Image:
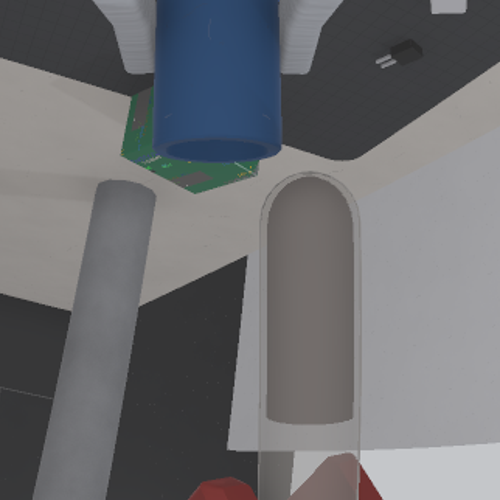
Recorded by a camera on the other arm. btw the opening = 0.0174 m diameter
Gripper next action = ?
Move the grasped sample tube 15 mm left and 4 mm away from the camera. Then push it straight in.
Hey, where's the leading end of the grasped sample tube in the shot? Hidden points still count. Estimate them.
(309, 172)
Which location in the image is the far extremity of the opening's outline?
(220, 161)
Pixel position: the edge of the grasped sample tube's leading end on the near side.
(309, 171)
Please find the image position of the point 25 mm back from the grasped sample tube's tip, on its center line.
(310, 331)
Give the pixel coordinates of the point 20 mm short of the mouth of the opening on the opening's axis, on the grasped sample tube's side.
(216, 272)
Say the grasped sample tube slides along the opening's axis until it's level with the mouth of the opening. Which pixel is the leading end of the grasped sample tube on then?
(308, 146)
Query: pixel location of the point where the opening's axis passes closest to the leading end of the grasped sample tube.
(216, 177)
